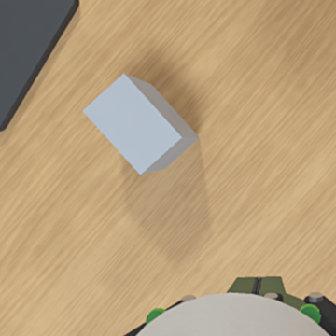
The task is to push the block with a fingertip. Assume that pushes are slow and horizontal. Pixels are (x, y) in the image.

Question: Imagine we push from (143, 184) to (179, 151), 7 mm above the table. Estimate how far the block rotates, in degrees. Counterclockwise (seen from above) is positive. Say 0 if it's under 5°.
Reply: 36
